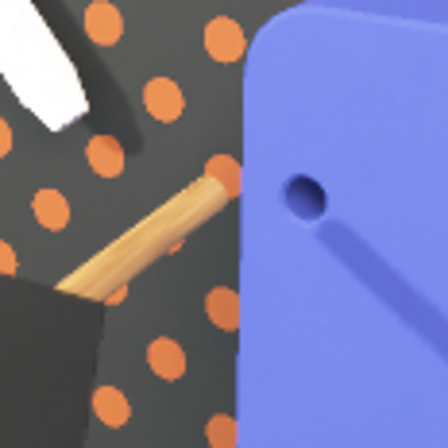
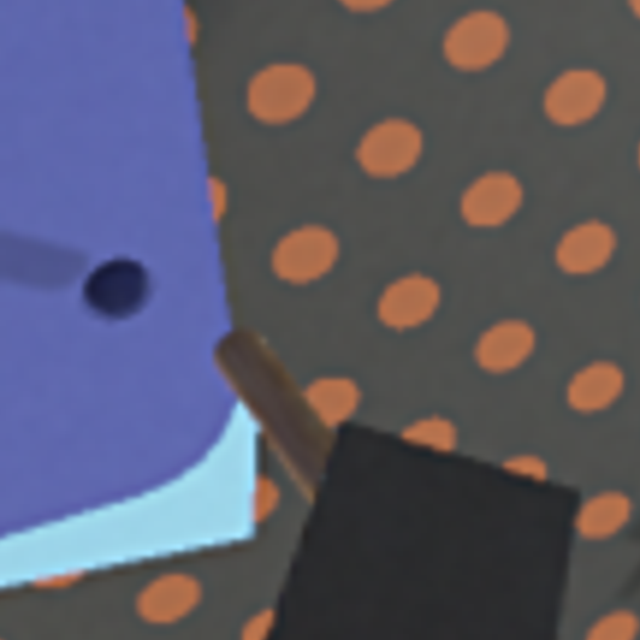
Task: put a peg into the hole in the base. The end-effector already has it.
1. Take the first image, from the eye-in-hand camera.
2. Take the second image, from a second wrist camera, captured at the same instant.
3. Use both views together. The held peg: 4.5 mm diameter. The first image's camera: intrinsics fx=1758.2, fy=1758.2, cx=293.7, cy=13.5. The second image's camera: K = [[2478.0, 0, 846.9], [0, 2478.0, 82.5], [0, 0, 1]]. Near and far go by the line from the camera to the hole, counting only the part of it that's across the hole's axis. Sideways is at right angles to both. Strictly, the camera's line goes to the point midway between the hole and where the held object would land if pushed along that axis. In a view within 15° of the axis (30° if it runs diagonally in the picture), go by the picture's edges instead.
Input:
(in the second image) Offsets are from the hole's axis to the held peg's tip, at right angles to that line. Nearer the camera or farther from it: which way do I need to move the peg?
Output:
Nearer the camera.
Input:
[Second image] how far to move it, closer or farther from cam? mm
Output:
closer, 4.0 mm
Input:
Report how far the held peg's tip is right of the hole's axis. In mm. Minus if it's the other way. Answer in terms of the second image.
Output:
6.9
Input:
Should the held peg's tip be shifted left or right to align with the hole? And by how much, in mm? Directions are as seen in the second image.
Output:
6.9 mm left
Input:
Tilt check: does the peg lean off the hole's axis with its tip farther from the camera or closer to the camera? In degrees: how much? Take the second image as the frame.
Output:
7.7° farther
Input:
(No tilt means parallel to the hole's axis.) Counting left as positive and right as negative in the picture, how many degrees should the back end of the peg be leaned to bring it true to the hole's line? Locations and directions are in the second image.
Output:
5.3°
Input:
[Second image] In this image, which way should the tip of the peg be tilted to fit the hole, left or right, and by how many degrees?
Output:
Right, 5.3 degrees
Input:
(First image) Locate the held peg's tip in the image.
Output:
(212, 192)
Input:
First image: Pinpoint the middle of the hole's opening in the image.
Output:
(304, 200)
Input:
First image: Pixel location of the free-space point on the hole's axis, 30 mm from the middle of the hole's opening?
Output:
(177, 284)
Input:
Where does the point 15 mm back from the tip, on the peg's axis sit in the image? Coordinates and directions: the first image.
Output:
(139, 248)
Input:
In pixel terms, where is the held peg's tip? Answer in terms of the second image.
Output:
(237, 350)
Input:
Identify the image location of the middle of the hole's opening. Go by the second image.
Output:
(117, 289)
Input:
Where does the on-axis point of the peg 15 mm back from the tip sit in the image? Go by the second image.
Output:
(298, 434)
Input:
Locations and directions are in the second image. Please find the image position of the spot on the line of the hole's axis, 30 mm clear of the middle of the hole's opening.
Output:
(212, 511)
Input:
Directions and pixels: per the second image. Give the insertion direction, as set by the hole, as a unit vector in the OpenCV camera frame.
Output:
[-0.46, -0.51, 0.73]
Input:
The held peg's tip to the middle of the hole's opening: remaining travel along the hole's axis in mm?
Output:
9.3 mm
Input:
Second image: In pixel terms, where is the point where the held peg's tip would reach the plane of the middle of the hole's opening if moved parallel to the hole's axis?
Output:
(208, 288)
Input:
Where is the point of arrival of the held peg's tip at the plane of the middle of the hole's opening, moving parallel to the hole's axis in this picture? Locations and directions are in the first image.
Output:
(250, 169)
